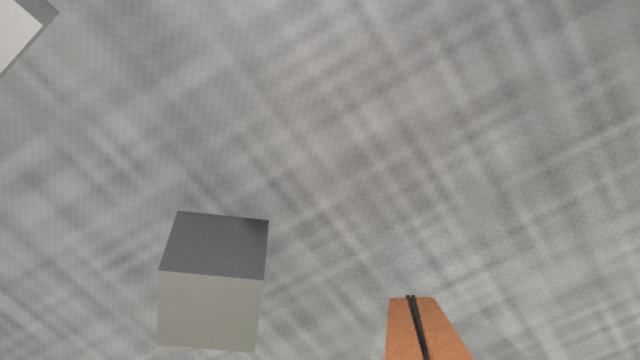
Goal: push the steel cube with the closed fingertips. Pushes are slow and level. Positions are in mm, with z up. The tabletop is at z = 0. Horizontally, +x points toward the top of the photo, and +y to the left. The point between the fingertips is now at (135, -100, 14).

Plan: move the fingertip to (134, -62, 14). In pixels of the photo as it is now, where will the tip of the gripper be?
(245, 313)

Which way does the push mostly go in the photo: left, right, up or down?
left

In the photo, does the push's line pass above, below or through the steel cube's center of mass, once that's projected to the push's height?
Below it

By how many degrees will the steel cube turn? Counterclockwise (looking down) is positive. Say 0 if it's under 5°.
-10
